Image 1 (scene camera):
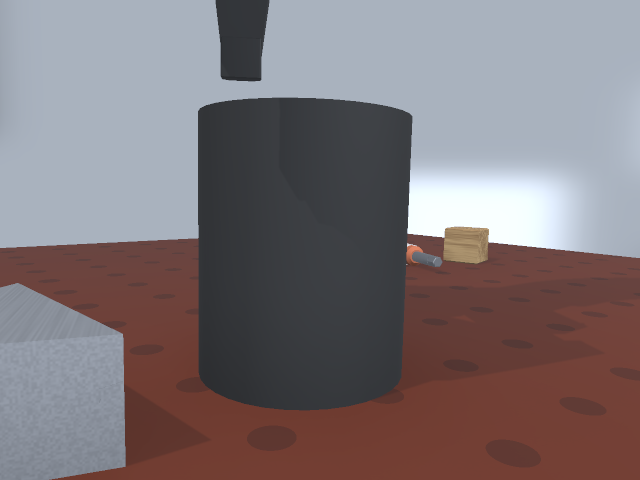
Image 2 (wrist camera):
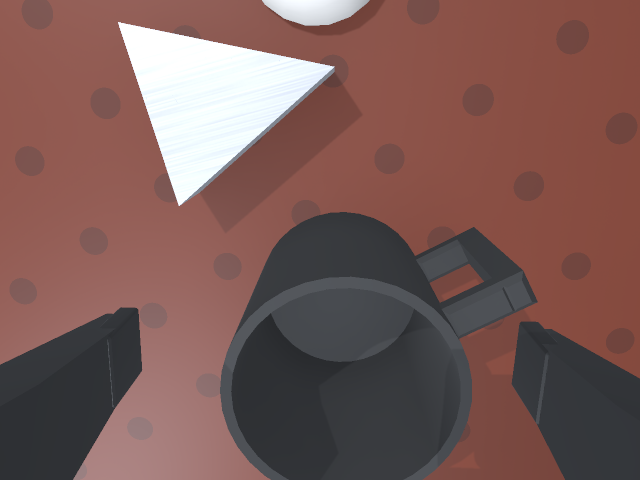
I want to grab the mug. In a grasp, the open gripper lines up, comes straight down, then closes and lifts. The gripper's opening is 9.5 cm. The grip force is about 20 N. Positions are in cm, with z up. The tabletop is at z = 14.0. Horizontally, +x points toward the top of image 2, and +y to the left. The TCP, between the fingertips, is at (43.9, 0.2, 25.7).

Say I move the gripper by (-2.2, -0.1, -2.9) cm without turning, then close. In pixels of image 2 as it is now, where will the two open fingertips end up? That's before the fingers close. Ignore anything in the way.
(183, 364) and (481, 375)

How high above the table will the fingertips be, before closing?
8.7 cm

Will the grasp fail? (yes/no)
no

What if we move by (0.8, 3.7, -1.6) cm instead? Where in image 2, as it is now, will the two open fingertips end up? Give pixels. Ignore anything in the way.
(30, 289) and (366, 300)

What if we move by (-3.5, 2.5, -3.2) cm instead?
(108, 393) and (394, 404)

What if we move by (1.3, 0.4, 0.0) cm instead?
(122, 292) and (504, 305)

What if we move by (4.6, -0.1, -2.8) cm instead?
(166, 149) and (500, 159)

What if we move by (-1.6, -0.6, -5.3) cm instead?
(213, 316) and (479, 326)

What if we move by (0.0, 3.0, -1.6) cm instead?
(56, 314) and (387, 325)

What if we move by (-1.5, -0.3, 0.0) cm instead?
(156, 393) and (520, 407)
